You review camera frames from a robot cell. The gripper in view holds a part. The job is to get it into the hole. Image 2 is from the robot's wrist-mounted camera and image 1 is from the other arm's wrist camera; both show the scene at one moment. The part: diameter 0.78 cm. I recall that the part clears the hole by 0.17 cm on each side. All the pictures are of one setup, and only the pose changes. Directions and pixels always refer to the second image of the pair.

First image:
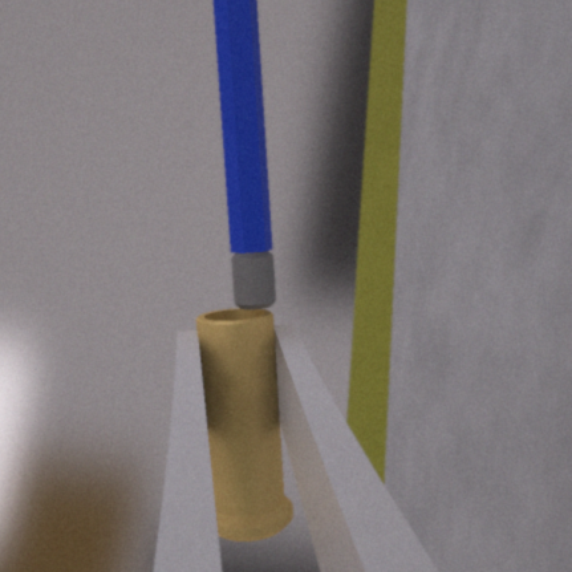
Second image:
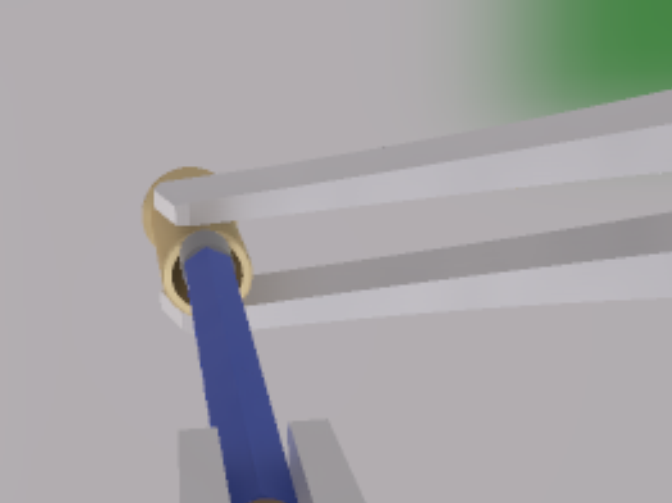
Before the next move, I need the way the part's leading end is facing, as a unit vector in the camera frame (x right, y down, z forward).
[-0.08, -0.31, 0.95]

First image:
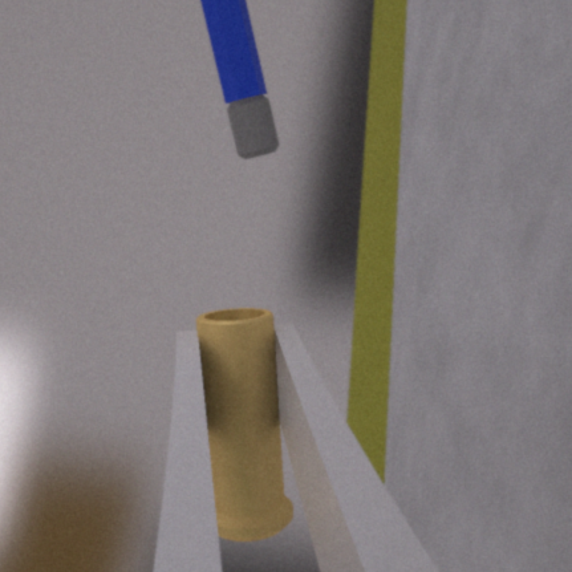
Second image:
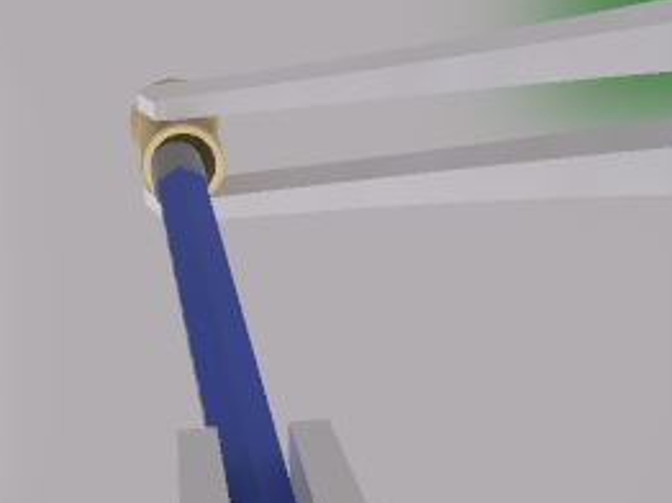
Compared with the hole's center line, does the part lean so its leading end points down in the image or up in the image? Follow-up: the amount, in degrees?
Up, 10°
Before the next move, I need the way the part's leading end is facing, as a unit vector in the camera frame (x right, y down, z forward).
[-0.12, -0.47, 0.87]

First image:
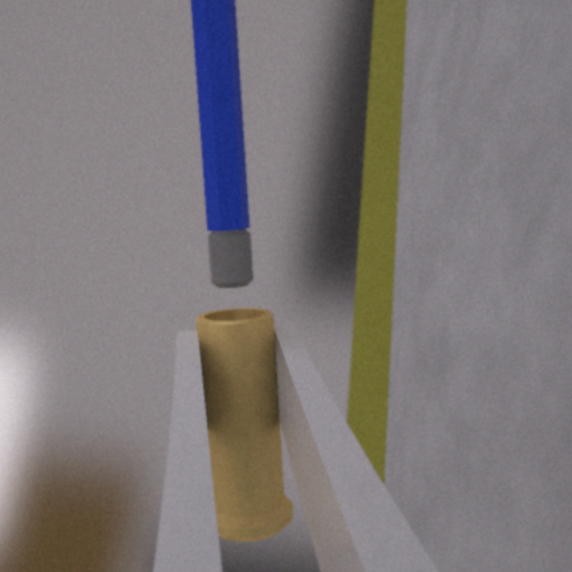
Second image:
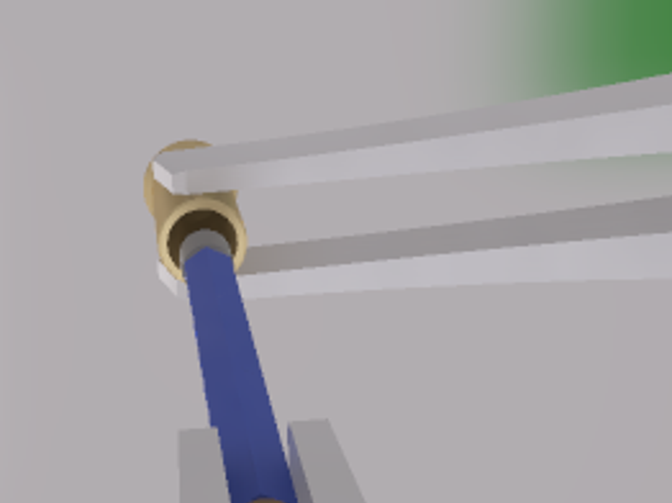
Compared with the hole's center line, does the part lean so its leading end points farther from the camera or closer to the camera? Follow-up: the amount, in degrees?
0°
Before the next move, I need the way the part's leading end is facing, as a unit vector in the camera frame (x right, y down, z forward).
[-0.08, -0.31, 0.95]
